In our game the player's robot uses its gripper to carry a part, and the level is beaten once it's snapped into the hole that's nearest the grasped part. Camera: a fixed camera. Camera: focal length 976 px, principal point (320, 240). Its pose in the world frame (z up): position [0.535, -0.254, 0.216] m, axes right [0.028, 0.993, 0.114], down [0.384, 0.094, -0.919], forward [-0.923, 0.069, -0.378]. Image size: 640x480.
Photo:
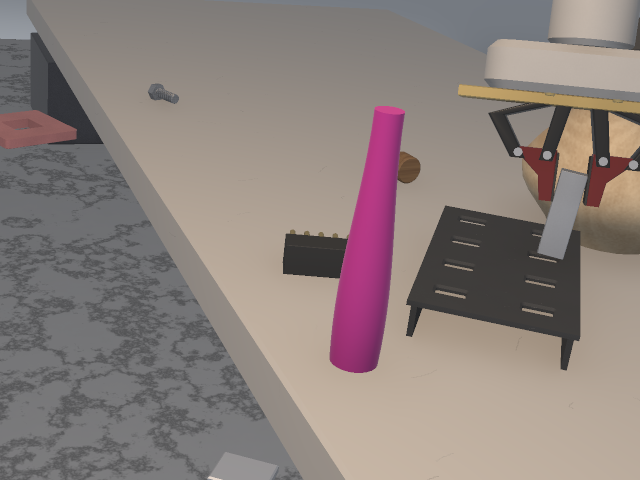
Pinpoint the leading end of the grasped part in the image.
(550, 254)
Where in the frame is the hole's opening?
(543, 256)
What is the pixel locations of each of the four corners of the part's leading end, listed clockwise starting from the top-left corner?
(537, 249), (562, 256), (562, 259), (537, 253)
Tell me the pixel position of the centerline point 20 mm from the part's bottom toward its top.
(560, 220)
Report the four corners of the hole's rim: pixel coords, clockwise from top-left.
(529, 251), (557, 256), (557, 261), (529, 256)
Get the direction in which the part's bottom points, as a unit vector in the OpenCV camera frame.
[-0.20, 0.93, 0.31]
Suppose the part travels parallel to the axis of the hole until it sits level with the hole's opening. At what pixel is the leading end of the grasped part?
(549, 257)
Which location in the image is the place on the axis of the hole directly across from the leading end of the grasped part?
(544, 253)
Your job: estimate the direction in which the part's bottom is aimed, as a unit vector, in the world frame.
[0.06, -0.09, -0.99]
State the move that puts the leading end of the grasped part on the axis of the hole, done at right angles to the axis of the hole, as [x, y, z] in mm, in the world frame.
[-0.9, -3.1, 0.0]
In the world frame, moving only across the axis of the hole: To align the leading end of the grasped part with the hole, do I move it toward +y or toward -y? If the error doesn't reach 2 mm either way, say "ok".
-y
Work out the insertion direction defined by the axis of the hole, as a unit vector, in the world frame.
[0.00, 0.00, -1.00]
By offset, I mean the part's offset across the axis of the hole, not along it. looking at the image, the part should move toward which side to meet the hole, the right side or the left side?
the left side
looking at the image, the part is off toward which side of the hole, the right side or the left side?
the right side
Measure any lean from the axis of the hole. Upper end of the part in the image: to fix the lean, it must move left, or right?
left
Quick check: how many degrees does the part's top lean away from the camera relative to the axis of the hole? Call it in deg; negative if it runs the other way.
5
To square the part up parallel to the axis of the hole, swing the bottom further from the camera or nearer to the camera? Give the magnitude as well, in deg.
further, 5 deg
